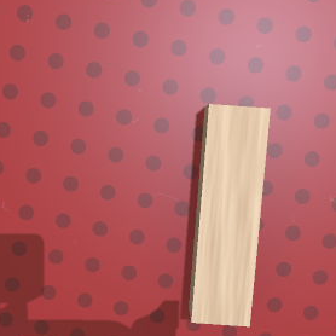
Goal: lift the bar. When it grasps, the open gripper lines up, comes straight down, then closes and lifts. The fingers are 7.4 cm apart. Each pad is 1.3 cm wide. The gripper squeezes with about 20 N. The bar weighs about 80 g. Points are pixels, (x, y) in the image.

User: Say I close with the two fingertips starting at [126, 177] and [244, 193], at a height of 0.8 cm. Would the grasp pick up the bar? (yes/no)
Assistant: no
